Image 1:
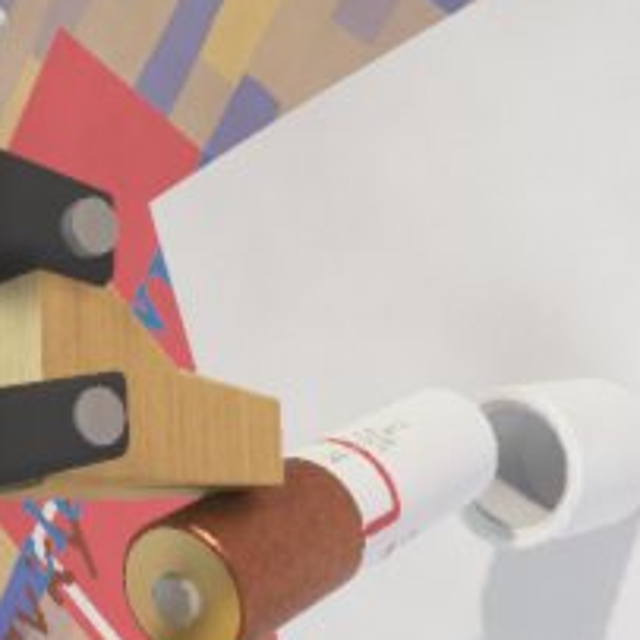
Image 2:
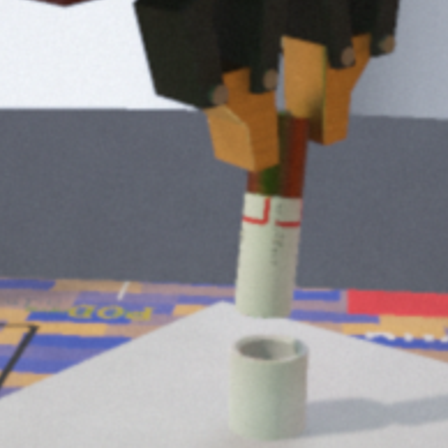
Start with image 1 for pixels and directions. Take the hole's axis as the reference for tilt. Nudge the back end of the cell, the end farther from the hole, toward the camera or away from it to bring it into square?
Away from it

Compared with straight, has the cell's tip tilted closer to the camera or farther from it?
Farther from the camera.

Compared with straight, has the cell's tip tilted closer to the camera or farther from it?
Farther from the camera.

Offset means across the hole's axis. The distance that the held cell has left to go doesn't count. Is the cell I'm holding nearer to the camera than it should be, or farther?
It's farther than it should be.

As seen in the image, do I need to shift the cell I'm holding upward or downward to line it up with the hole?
downward

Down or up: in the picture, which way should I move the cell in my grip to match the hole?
down

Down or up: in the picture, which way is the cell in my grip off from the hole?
up

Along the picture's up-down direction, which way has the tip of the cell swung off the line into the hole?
Upward

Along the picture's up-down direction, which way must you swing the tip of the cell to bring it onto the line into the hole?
Downward
